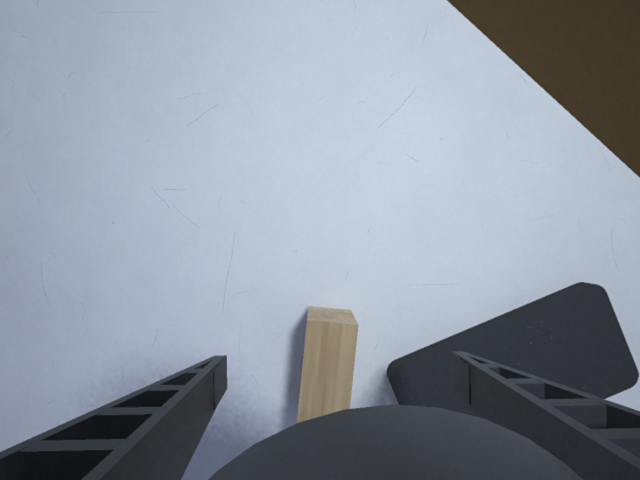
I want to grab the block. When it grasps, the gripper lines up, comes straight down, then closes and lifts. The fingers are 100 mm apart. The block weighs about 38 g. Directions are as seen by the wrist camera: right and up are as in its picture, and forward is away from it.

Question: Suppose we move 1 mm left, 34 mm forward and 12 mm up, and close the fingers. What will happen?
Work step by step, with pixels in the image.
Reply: Open fingertips: [244, 322] and [422, 319]
Their height above the table: 28 mm
Way in: clear.
The fingers overlap it by 5 mm from their tips.
Width at the pads: 28 mm
Once gripped, the pads press on it head-on.
Weight: about 38 g
Center of mass: [325, 370], 31 mm horizontally from the middle of where it's gripped
The pads can hold that.
Answer: It's held firmly, and lifts cleanly.

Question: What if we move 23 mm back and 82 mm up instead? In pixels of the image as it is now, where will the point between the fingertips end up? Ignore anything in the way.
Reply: [343, 176]

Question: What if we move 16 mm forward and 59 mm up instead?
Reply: [337, 238]

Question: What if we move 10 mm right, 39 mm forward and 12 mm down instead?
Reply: [353, 361]

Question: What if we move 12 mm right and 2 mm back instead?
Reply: [368, 371]

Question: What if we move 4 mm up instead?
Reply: [339, 361]

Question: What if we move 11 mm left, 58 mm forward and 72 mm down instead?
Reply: [316, 441]

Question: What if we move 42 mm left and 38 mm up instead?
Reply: [244, 284]
